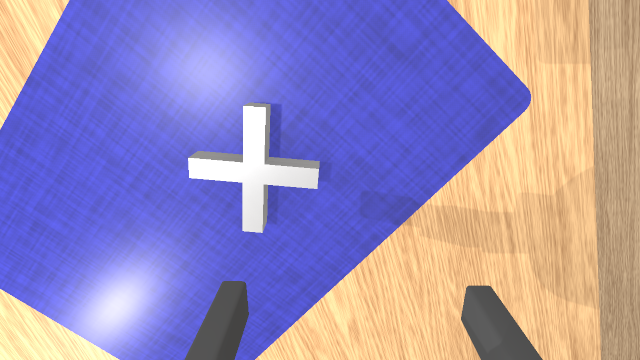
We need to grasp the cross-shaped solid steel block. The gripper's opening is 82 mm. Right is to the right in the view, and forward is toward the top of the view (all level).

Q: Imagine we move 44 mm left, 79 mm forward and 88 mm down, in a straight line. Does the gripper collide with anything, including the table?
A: No
